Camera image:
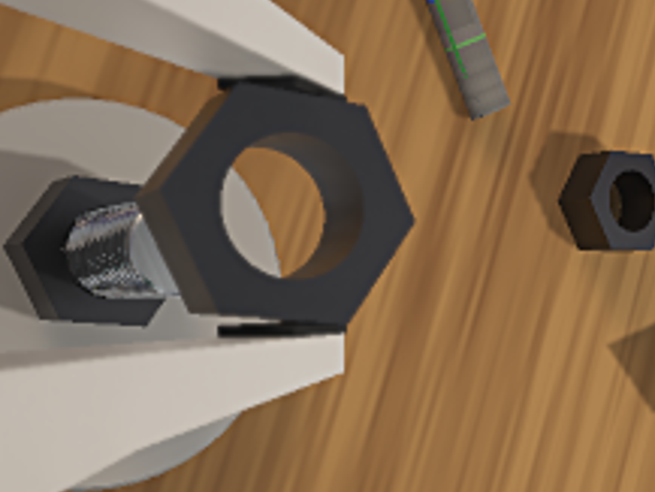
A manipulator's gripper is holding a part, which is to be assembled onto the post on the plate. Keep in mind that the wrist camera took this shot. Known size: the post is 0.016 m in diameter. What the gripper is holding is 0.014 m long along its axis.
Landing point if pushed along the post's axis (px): [142, 230]

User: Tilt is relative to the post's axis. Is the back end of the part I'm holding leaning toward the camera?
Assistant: Yes.

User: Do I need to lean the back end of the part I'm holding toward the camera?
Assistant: No.
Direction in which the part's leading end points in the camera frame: [-0.53, 0.01, 0.85]
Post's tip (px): [180, 246]
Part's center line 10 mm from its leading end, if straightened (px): [295, 209]
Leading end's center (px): [259, 214]
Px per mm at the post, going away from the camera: 6.4

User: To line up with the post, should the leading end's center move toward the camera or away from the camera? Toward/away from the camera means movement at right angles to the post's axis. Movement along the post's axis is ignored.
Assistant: Away

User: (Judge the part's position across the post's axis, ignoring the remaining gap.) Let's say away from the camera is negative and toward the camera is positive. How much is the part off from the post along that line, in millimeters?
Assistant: +5 mm
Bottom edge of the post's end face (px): [187, 292]
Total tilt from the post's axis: 7.4°
